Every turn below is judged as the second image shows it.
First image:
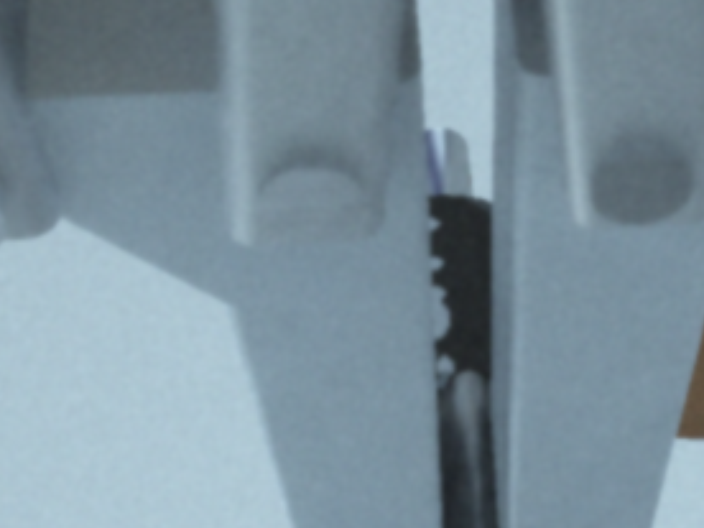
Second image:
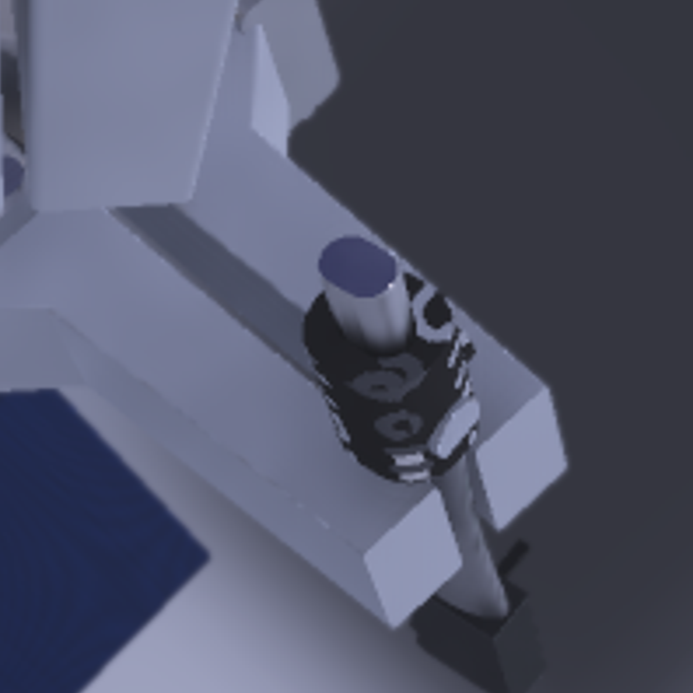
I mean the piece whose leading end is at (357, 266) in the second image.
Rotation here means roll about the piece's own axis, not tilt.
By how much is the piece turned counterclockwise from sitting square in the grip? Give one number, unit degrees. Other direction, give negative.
8
